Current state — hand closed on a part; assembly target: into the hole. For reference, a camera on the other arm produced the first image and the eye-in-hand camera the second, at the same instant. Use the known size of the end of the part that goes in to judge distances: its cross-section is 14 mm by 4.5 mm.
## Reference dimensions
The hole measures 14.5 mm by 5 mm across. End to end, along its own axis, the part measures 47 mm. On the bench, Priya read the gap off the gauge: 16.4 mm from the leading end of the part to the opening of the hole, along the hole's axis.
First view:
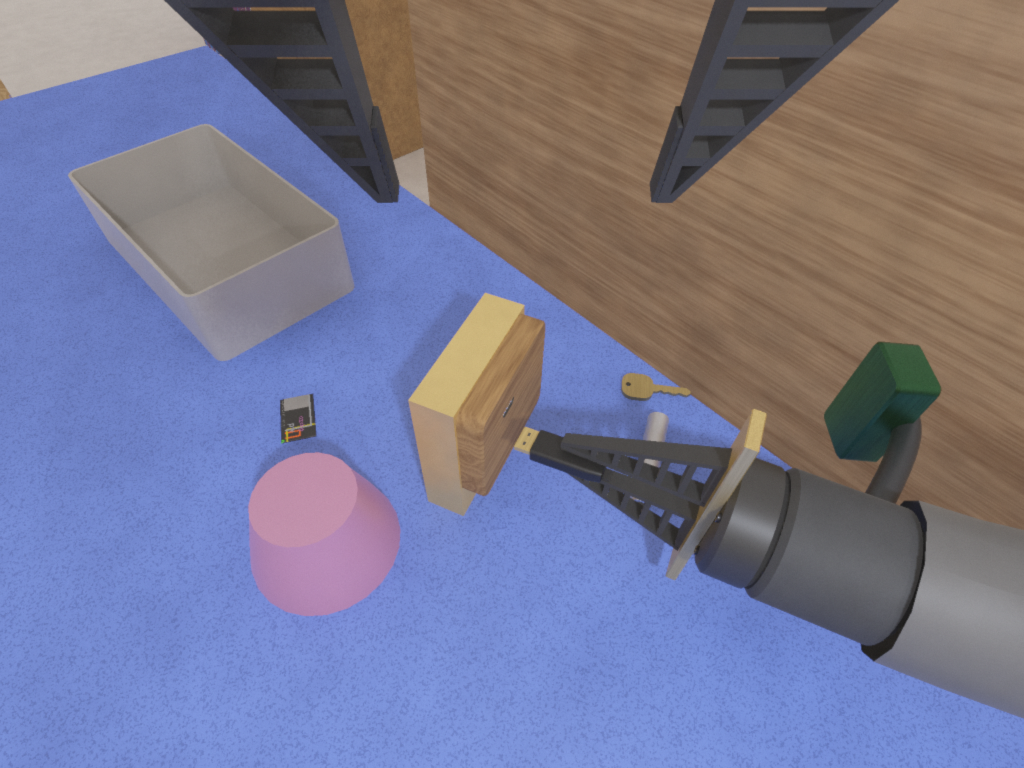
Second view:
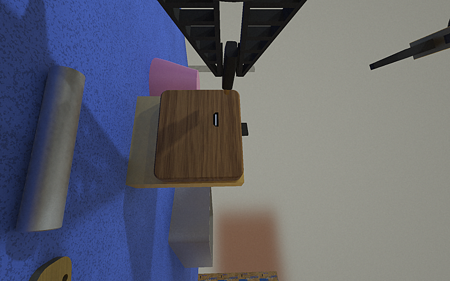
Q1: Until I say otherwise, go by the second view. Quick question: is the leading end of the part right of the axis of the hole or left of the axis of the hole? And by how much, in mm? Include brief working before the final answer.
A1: Tip at [226, 88], hole at [215, 119]
Gap along the axis ≈ 16.4 mm
Pushed straight in, it lands at [225, 97]
Its miss has a component of 9.4 px right
Scale that way ≈ 1.05 px/mm
Offset = 9.4 / 1.05 = 9.0 mm
Final answer: 9.0 mm right

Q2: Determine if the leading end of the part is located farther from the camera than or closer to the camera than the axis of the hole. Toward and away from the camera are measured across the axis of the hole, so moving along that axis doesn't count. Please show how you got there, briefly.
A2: The second view: tip at [226, 88], hole at [215, 119]
The first view: tip at [519, 438], hole at [508, 407]
Let g be the gap along the axis, d the offset away from the second view's camera, and s the offset to the right in the second view
s ≈ 9.0 mm
In the second view it looks 27.6 mm out along the axis: 0.43 g + 0.9 d - 0.05 s = 27.6
In the first view it looks 10.7 mm out along the axis: 0.97 g - 0.15 d - 0.19 s = 10.7
Solving: g = 16.4 mm, d = 23.3 mm
Final answer: farther

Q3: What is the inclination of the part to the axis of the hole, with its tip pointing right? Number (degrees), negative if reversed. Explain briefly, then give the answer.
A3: Tip at [226, 88]
30 mm back along its center line: [229, 65]
If it were straight, that would be at [227, 65]
The difference has a component of 1.9 px right
At about 1.31 px/mm, that's 1.9 / 1.31 = 1.5 mm
Its back end leans asin(1.5 / 30) = 3° that way, so its tip points left
Final answer: -3

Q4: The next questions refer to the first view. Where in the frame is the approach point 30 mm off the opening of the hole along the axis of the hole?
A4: [558, 425]

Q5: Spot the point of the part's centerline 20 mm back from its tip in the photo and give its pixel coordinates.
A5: [554, 451]

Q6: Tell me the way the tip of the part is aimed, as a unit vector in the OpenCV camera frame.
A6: [-0.91, -0.29, 0.29]

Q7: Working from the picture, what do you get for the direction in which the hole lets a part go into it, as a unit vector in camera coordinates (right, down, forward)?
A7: [-0.91, -0.32, 0.25]

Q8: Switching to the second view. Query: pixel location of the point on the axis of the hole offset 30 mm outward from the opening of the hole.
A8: [215, 103]

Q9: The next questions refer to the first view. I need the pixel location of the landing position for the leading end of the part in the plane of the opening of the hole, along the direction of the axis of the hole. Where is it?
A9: [490, 428]
